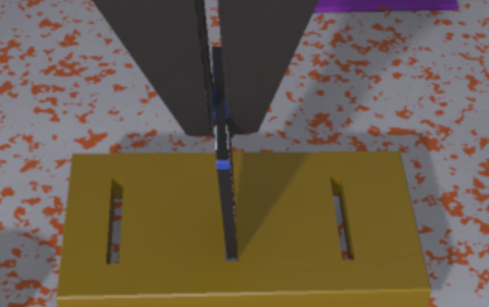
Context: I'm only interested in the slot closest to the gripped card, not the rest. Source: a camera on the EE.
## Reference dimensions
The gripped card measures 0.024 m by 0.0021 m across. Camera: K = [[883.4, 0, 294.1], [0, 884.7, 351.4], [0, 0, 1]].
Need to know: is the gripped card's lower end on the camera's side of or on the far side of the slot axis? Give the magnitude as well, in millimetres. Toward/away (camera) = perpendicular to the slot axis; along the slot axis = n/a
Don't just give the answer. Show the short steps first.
Lower end at [229, 206], slot at [229, 217]
Gap along the axis ≈ 3.0 mm
Pushed straight in, it lands at [229, 217]
Its miss has a component of 0.0 px towards the camera
Scale that way ≈ 3.49 px/mm
Offset = 0.0 / 3.49 = 0.0 mm
=> 0.0 mm
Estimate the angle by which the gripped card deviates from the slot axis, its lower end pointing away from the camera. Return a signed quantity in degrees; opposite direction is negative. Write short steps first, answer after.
If it were straight, the gripped card would be seen about 46° from end-on
It's seen about 33° from end-on
Its tail end leans 46 - 33 = 13° towards the camera, so its lower end points away from the camera
=> 13
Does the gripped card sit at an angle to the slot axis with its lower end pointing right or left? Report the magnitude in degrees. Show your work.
Lower end at [229, 206]
30 mm back along its center line: [220, 109]
If it were straight, that would be at [229, 79]
The difference has a component of 8.8 px left
At about 5.87 px/mm, that's 8.8 / 5.87 = 1.5 mm
Its tail end leans asin(1.5 / 30) = 3° that way, so its lower end points right
=> right, 3°
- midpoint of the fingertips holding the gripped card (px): [222, 123]
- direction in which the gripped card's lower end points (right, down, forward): [-0.02, 0.39, 0.92]
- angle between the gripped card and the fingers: 0°
